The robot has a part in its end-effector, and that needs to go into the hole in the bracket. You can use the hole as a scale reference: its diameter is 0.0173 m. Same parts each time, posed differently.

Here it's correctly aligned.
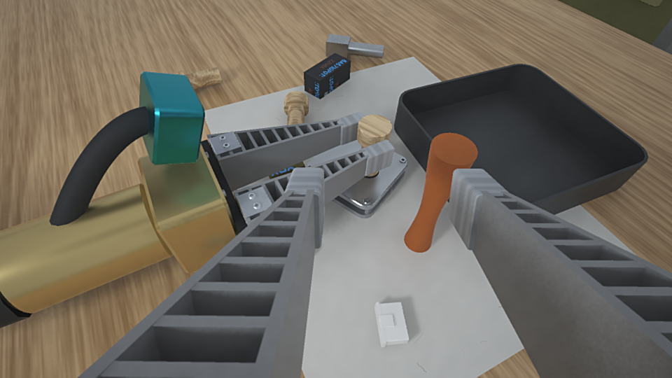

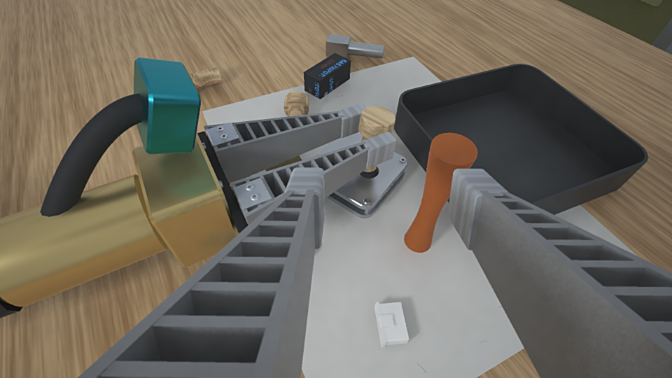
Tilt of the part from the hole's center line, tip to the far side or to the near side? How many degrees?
Near side, 6°
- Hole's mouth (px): (368, 170)
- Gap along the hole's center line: 9.5 mm

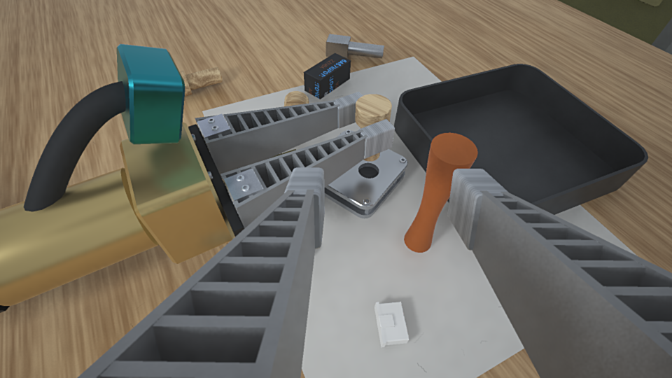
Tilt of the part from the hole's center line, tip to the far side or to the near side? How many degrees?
0°
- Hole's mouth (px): (368, 170)
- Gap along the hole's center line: 20.3 mm

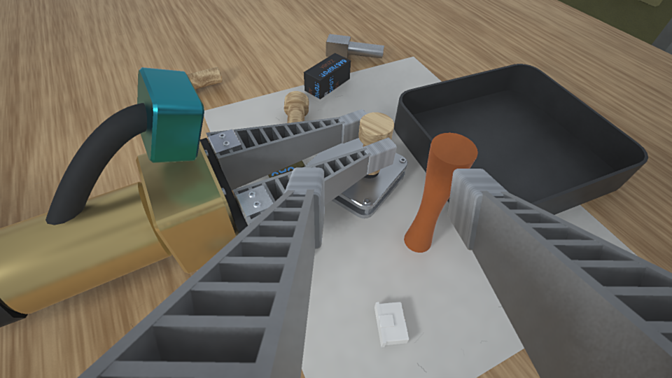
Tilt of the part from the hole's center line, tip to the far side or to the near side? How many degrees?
0°
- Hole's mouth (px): (368, 170)
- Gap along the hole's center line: 4.5 mm

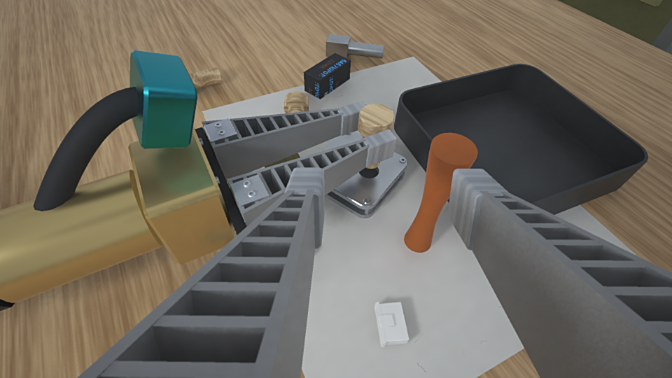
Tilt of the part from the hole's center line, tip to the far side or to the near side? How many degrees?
0°
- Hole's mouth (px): (368, 170)
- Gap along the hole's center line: 12.0 mm
